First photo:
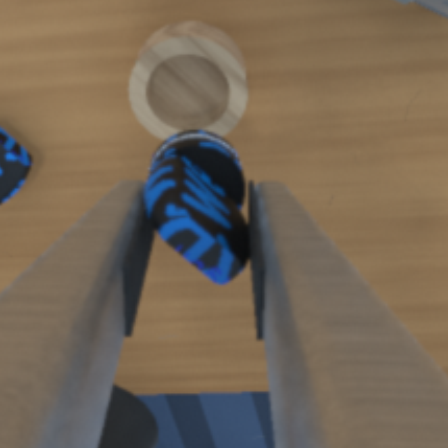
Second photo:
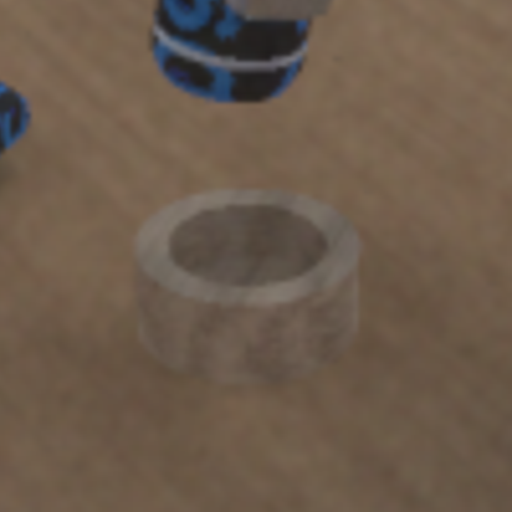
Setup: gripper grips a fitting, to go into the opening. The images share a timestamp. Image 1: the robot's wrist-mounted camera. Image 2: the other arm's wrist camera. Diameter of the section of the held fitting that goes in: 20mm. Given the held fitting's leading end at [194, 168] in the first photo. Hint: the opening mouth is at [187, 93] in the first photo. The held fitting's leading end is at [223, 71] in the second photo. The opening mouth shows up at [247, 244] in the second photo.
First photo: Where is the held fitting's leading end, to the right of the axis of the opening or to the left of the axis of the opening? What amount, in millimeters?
right, 3.5 mm

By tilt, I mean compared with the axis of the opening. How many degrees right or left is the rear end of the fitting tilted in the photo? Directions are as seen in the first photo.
4° right.

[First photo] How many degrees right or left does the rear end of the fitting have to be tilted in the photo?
4° left.

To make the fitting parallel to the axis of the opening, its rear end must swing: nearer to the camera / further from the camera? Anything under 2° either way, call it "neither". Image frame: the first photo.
further

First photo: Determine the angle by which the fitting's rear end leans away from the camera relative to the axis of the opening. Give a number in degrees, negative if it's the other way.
-8

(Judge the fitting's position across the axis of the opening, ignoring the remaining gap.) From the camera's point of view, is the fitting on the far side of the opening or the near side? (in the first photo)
The far side

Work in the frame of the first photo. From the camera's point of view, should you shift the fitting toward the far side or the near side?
The near side
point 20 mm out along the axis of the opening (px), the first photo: [183, 129]
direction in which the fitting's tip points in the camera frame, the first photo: [-0.03, -0.31, 0.95]
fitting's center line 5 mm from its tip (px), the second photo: [229, 37]
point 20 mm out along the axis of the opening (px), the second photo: [246, 115]
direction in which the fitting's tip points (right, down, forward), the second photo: [-0.18, 0.86, 0.49]
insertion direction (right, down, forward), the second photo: [-0.03, 0.87, 0.49]
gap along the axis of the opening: 29.0 mm
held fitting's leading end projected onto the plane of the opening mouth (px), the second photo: [226, 262]
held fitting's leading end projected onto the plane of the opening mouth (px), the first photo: [199, 109]

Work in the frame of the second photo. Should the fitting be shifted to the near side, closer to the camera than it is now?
No

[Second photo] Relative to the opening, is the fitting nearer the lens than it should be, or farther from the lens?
Nearer
